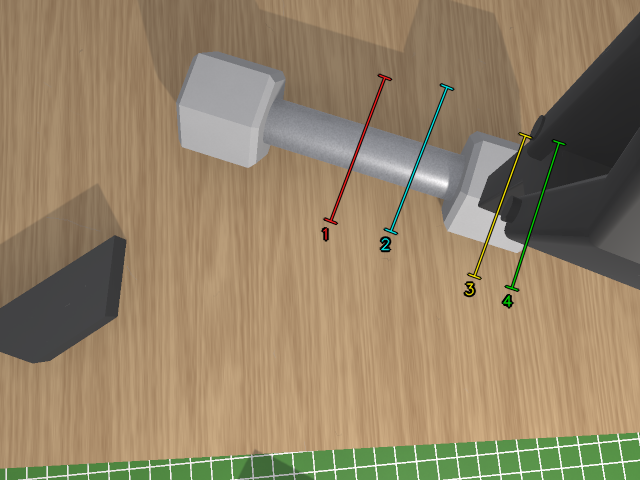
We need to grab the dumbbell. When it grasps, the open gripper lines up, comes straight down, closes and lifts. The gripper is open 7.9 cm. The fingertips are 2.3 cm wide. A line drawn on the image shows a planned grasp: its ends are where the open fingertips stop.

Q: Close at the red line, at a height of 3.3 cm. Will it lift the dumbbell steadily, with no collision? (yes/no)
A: no
